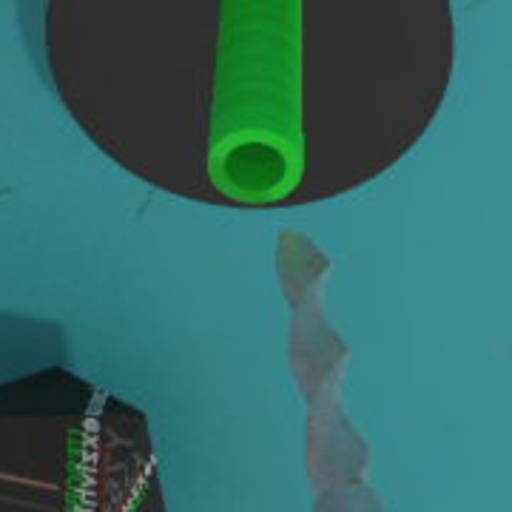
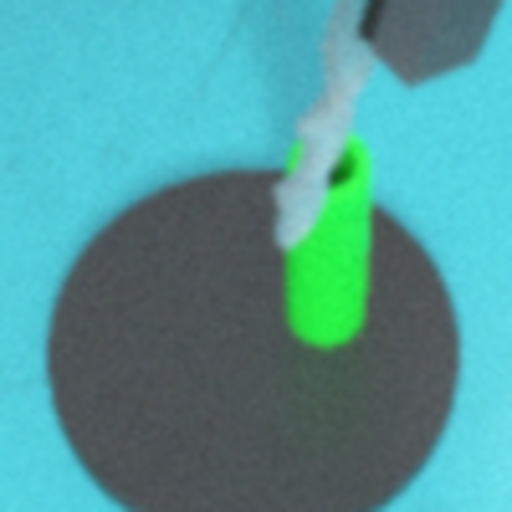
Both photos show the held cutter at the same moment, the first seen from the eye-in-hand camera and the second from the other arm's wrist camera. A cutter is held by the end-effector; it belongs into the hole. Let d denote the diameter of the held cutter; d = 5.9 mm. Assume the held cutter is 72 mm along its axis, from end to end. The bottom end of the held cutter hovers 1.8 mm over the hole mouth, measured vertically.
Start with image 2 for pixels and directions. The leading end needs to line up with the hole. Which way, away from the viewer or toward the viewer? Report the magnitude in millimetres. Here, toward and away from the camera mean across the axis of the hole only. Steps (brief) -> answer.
Image 2: leading end at (288, 227), hole at (329, 164)
Image 1: leading end at (300, 245), hole at (255, 167)
Let g be the gap along the axis, d the offset away from image 2's camera, and s the offset to the right in image 2
s ≈ -4.8 mm
In image 2 it looks -7.5 mm out along the axis: 0.51 g + 0.86 d + 0.01 s = -7.5
In image 1 it looks 8.5 mm out along the axis: 0.62 g - 0.44 d - 0.65 s = 8.5
Solving: g = 1.8 mm, d = -9.7 mm
Answer: 9.7 mm away
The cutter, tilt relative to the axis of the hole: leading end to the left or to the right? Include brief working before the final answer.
Leading end at (288, 227)
30 mm back along its center line: (336, 88)
If it were straight, that would be at (288, 87)
The difference has a component of 48.1 px to the right
At about 9.48 px/mm, that's 48.1 / 9.48 = 5.1 mm
Its tail end leans asin(5.1 / 30) = 10° that way, so its leading end points to the left
Answer: left
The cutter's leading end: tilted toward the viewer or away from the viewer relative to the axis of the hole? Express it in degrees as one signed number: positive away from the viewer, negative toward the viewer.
0
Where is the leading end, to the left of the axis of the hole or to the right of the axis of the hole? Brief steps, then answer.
Leading end at (288, 227), hole at (329, 164)
Gap along the axis ≈ 1.8 mm
Pushed straight in, it lands at (288, 235)
Its miss has a component of 40.4 px to the left
Scale that way ≈ 8.47 px/mm
Offset = 40.4 / 8.47 = 4.8 mm
Answer: left
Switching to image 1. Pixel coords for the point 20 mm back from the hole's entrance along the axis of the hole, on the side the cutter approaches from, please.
(249, 297)
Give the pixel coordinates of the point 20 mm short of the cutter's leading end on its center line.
(320, 358)
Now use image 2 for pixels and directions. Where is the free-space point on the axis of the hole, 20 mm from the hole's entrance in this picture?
(332, 72)
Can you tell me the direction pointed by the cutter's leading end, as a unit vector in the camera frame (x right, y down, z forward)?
[-0.16, 0.43, 0.89]
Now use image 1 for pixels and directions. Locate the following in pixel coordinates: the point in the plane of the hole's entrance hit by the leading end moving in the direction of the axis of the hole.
(300, 234)
